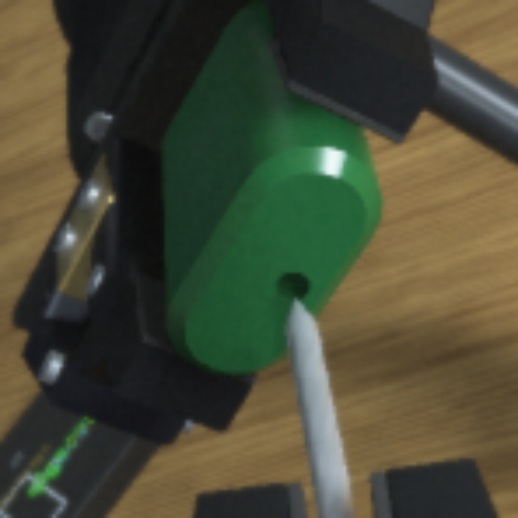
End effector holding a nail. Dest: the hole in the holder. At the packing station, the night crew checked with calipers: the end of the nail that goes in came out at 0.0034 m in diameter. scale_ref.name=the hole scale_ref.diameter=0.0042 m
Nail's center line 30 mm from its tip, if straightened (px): x=323, y=487
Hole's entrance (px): x=292, y=286
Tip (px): x=295, y=301
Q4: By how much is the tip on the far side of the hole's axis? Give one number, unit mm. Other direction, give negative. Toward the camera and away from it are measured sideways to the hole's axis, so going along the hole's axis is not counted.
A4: -6
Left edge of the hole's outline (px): x=275, y=289
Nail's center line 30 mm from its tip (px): x=330, y=481
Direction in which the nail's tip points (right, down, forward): [-0.14, -0.58, 0.80]
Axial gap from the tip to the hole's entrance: 11 mm
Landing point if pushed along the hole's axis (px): x=287, y=245
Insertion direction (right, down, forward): [-0.12, -0.60, 0.79]
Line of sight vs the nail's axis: 35°
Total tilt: 2°
